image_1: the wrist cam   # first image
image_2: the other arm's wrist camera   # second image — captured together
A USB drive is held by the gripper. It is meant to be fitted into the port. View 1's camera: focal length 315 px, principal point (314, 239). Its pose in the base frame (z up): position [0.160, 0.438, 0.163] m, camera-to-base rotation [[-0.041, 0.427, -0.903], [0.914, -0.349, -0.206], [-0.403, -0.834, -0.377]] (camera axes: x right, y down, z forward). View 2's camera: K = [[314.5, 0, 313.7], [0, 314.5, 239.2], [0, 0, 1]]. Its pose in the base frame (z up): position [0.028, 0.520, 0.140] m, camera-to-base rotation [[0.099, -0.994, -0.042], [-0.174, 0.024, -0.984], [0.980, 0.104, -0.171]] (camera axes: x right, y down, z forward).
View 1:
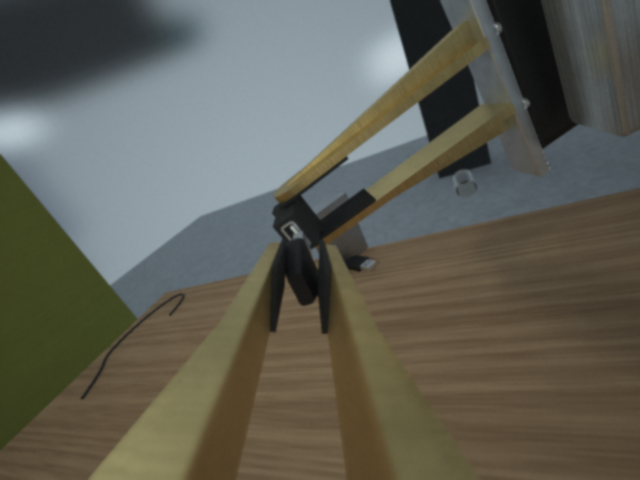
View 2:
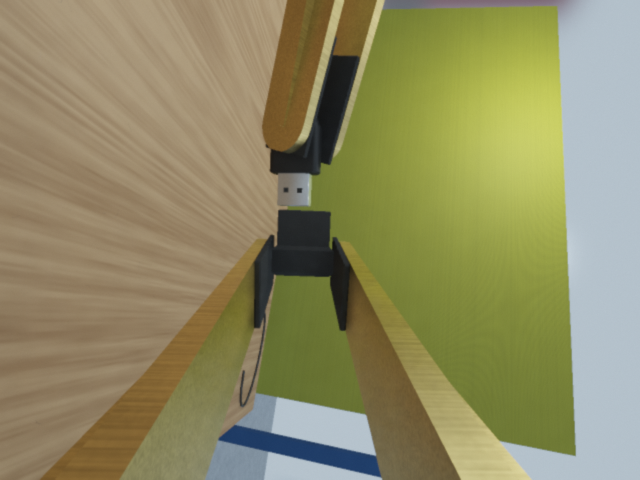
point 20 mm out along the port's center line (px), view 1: (292, 260)
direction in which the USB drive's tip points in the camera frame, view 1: [-0.01, -0.46, 0.89]
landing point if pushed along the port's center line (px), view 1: (303, 241)
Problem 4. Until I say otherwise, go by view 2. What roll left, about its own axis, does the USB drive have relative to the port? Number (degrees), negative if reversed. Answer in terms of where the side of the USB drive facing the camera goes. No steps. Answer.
14.2
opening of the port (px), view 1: (296, 236)
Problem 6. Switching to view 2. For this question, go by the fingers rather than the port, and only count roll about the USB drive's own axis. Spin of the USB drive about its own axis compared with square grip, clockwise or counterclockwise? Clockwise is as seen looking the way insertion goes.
counterclockwise
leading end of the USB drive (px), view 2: (293, 206)
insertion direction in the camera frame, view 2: [-0.04, 1.00, 0.03]
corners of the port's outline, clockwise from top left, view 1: (282, 229), (291, 222), (309, 243), (300, 249)
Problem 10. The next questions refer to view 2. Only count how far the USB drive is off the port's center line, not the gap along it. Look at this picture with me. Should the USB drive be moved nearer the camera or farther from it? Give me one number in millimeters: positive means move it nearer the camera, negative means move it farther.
-1 mm
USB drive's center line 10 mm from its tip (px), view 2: (294, 179)
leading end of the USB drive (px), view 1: (303, 243)
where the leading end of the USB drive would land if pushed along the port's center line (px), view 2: (293, 210)
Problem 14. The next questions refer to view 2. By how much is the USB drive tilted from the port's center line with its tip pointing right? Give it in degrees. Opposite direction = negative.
0.0
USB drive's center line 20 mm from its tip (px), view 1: (302, 268)
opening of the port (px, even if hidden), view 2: (304, 211)
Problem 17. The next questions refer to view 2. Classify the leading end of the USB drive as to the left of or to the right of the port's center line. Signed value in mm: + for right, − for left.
-4
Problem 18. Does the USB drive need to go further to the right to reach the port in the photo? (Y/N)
Y
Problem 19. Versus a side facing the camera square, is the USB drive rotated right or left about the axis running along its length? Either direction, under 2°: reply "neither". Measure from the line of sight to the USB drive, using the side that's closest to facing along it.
left
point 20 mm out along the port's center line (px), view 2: (306, 158)
